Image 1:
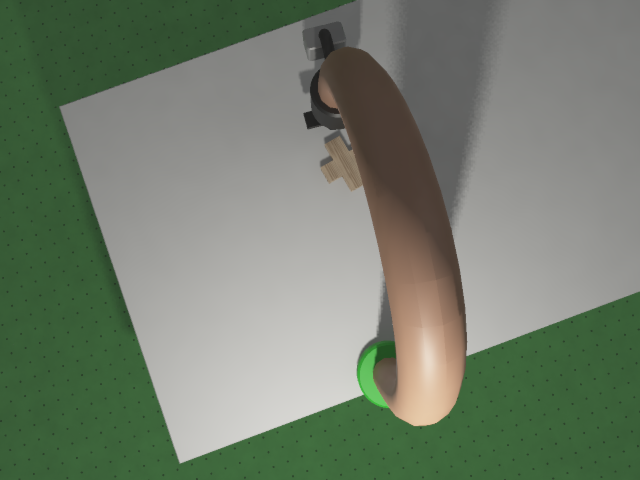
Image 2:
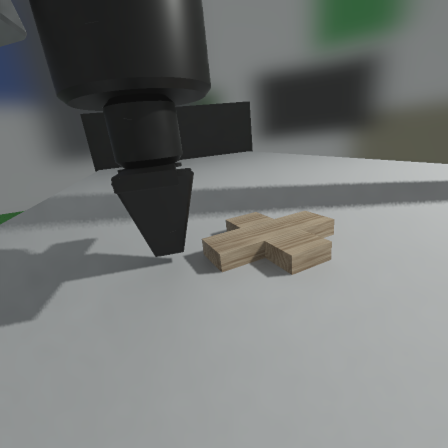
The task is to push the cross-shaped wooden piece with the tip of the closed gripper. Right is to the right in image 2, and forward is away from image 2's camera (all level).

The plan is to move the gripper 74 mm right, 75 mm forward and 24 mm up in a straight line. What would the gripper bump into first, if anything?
Nothing
